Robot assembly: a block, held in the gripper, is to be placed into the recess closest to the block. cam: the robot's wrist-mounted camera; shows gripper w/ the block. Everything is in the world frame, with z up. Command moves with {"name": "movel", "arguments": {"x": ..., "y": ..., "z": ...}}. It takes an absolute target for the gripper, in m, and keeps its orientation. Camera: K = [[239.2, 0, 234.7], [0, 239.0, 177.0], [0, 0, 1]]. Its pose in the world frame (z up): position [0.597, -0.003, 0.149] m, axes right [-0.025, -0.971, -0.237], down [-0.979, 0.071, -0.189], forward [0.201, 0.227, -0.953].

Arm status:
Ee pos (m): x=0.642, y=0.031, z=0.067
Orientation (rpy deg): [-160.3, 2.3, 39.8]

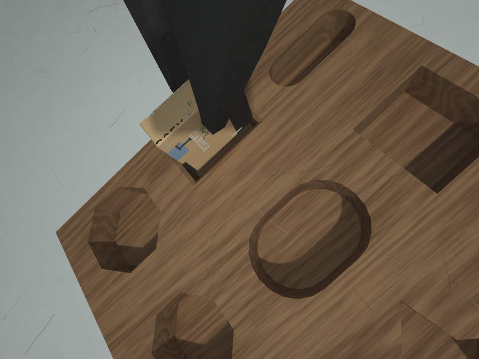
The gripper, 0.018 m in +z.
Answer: {"name": "movel", "arguments": {"x": 0.642, "y": 0.031, "z": 0.085}}
